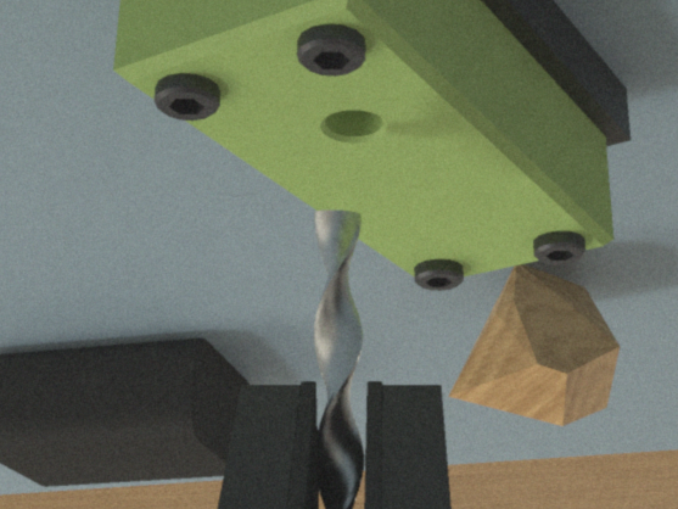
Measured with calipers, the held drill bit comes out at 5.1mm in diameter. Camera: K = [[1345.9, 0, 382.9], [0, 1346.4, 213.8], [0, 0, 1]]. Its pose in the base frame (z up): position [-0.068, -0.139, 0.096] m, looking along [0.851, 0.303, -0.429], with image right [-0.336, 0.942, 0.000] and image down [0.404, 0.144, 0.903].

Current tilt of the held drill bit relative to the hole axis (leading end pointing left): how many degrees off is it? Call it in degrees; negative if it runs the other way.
1

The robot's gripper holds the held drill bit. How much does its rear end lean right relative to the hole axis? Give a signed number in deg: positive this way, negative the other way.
1

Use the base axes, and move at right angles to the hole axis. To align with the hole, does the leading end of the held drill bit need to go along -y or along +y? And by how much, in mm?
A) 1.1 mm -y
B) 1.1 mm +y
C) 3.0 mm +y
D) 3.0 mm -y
B

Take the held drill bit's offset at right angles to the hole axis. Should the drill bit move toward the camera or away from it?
toward
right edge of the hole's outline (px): (382, 127)

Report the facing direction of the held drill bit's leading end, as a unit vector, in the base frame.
[-0.07, -0.04, -1.00]
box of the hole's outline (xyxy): [325, 112, 382, 140]
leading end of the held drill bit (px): (337, 213)
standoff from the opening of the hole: 9.8 mm

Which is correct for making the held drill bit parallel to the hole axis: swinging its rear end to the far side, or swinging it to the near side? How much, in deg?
near side, 4°

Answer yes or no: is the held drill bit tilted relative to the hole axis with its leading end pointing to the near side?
yes
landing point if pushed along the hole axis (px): (338, 133)

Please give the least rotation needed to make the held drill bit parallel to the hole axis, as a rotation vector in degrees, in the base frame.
[2, -4, 0]
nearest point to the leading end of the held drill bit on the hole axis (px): (353, 208)

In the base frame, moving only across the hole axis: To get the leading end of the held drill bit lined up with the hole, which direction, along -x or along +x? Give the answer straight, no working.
-x
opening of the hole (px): (354, 126)
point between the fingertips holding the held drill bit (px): (343, 476)
